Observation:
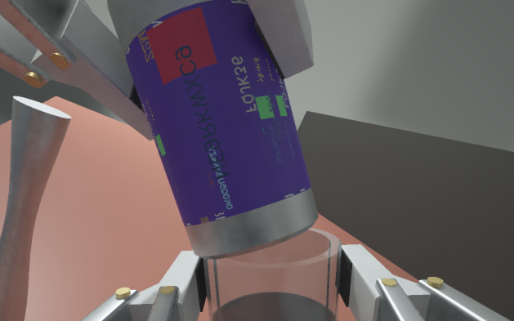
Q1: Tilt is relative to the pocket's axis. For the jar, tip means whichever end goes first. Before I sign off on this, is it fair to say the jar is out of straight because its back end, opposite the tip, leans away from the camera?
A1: Yes
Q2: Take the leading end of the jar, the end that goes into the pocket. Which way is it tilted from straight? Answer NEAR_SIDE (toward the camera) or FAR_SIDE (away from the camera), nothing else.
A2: NEAR_SIDE
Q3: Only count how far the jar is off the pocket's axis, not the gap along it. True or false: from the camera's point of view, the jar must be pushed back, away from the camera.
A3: True
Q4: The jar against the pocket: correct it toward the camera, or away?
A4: away
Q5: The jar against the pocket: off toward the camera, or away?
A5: toward the camera
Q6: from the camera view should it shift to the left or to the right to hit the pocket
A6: to the right
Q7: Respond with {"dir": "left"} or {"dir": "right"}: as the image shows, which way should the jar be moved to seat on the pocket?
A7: {"dir": "right"}
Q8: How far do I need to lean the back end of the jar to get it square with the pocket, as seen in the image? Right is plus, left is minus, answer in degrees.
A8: 15°
